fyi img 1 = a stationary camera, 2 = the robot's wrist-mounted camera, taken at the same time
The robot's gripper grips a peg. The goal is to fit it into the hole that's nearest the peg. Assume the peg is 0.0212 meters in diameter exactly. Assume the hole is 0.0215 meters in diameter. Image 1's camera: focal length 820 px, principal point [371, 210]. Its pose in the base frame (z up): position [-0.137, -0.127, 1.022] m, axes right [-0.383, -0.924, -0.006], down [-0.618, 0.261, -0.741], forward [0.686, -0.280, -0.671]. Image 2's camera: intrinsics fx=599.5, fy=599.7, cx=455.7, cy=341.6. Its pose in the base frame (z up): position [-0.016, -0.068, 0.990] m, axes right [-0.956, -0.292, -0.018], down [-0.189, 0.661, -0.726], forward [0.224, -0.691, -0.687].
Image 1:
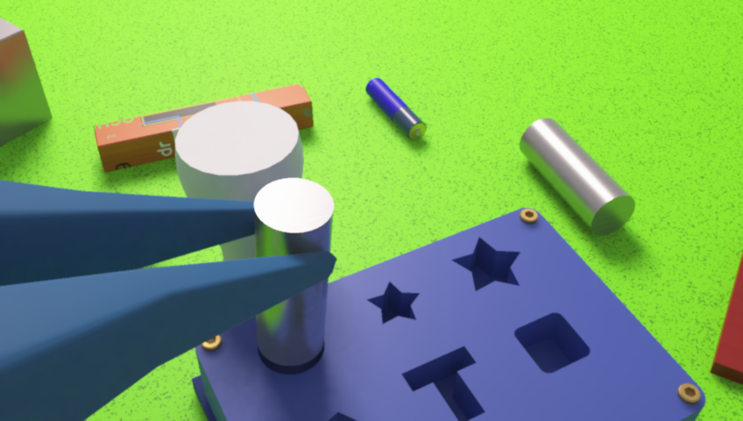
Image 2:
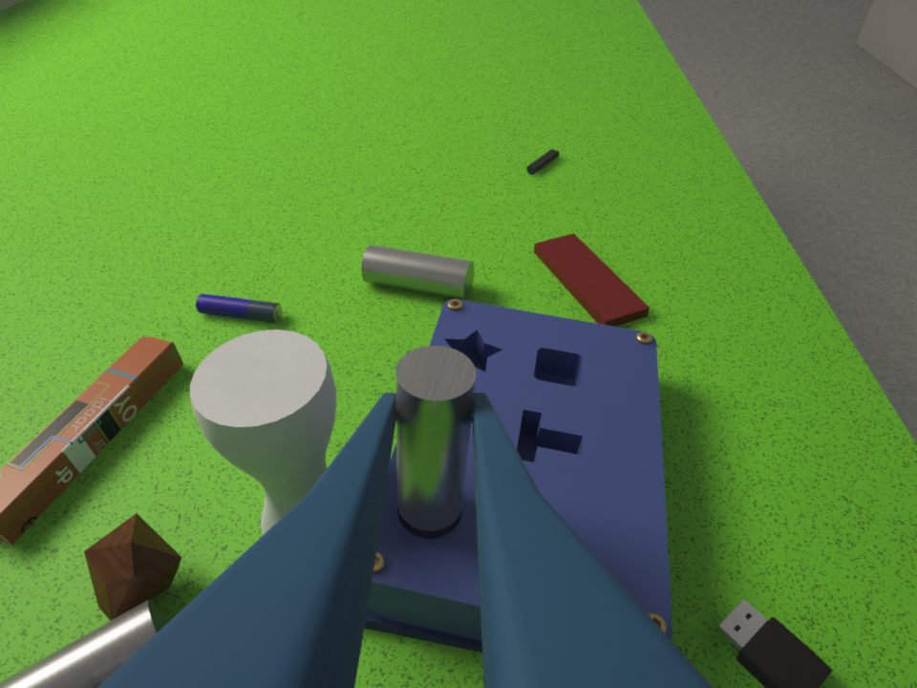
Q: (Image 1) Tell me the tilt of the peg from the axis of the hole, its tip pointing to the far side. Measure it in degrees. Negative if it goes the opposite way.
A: -2

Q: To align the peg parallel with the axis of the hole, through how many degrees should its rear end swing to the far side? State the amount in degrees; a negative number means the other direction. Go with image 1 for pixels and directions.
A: -2

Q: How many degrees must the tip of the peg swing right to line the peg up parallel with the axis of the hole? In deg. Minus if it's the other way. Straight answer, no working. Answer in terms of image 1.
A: 4

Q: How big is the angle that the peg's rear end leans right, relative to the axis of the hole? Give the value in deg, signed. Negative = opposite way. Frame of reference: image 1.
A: 4

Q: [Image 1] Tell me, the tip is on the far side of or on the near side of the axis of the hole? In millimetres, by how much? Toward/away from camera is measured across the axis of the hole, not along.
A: 0.0 mm

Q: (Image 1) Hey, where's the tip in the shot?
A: [290, 338]

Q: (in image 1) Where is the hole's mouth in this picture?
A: [291, 346]

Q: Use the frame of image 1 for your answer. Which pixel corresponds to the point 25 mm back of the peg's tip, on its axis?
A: [292, 285]

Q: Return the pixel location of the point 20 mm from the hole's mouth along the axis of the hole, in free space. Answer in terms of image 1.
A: [288, 307]

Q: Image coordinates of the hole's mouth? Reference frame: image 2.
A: [430, 508]

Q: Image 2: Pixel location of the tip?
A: [430, 502]

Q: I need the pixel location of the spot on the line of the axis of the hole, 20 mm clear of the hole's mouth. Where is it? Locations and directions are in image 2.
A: [431, 474]

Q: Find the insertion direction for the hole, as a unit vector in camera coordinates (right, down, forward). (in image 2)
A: [-0.05, 0.72, 0.70]

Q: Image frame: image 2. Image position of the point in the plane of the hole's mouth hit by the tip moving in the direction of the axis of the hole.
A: [429, 508]

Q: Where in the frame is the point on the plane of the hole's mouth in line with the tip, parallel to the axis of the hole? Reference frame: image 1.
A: [291, 345]

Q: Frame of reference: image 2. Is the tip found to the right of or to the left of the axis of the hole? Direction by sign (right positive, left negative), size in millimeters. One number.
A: -0.1
